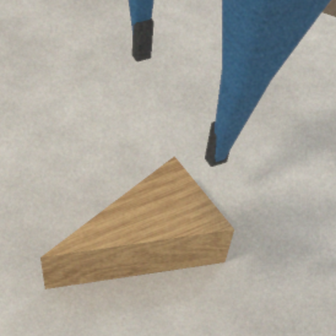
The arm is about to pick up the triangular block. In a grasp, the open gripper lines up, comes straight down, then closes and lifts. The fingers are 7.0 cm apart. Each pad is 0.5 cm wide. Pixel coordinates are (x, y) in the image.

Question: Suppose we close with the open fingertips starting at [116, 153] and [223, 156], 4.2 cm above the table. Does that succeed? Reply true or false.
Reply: false
